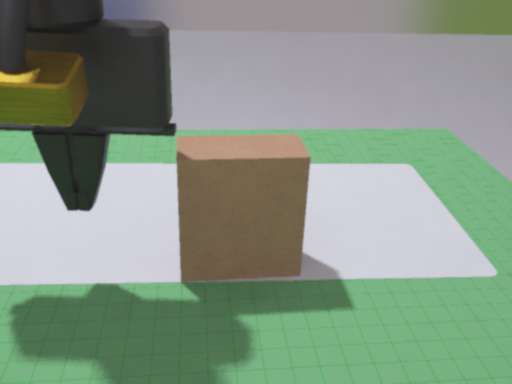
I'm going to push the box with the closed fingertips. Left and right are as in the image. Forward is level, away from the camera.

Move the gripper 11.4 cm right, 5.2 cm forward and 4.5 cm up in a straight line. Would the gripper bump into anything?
Yes
